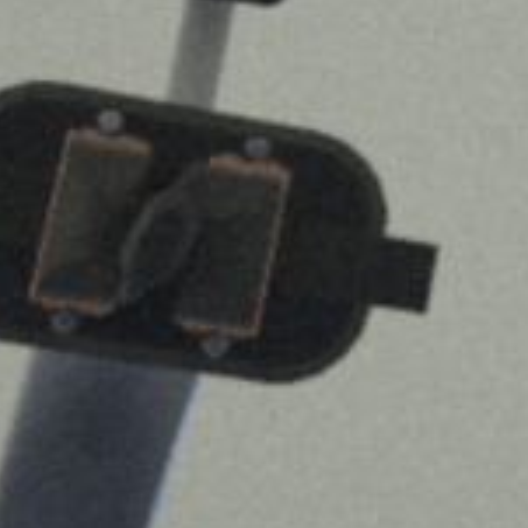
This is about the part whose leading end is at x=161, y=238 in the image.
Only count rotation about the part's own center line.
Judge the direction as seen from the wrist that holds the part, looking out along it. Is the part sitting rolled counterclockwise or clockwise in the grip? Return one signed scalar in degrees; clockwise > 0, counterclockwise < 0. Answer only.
-17
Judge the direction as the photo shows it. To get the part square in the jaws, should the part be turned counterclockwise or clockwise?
Counterclockwise
